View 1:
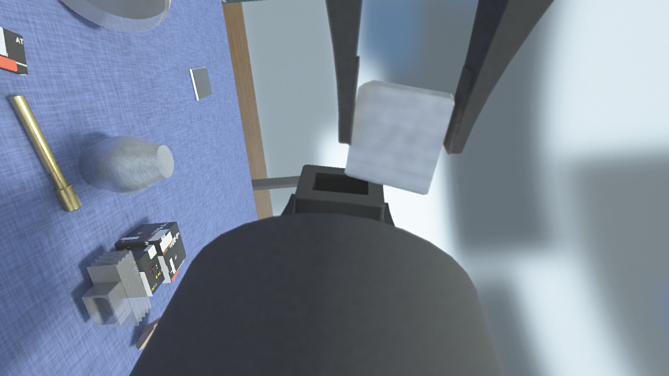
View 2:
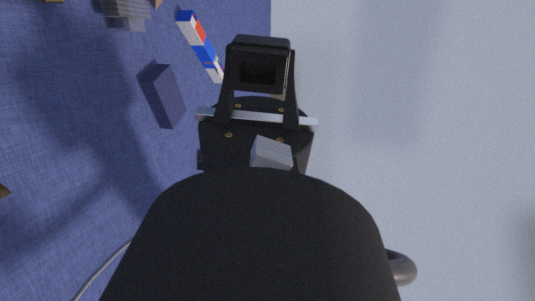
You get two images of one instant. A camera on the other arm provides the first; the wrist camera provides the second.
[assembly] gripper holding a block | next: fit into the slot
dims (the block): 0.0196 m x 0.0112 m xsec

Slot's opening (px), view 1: (341, 183)
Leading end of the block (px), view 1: (388, 178)
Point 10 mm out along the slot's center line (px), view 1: (343, 160)
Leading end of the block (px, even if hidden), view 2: (270, 147)
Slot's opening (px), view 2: (257, 73)
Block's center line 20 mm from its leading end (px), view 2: (270, 166)
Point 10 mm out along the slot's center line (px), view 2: (255, 80)
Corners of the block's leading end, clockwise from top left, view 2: (258, 135), (287, 145), (281, 159), (252, 149)
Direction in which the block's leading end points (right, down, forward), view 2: [0.00, -0.47, 0.88]
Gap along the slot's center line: 24.6 mm
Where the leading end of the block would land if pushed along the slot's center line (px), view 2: (272, 124)
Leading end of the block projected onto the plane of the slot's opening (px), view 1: (374, 249)
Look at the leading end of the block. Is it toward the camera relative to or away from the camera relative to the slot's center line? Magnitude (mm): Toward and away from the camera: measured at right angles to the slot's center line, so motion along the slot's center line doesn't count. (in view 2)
Away, 31.3 mm
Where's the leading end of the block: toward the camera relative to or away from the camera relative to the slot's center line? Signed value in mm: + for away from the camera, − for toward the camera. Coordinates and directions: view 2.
31.3
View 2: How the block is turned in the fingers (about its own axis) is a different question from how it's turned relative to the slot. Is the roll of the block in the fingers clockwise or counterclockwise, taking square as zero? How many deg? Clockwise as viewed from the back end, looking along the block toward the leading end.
Clockwise, 16.0 degrees
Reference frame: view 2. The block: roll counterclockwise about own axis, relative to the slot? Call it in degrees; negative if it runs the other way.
-16.3
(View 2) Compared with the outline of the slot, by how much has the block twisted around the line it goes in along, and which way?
Clockwise, 16.3°.
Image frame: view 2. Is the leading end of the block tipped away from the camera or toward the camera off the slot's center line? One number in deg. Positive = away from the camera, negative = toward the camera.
10.0
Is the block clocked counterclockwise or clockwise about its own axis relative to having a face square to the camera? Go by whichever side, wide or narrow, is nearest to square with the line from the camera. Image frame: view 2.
Clockwise
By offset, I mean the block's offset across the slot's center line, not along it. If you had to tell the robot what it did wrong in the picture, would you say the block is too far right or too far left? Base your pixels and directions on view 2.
I'd say it's too far right.
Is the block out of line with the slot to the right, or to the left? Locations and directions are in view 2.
right
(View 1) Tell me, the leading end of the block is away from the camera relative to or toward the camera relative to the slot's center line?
Toward
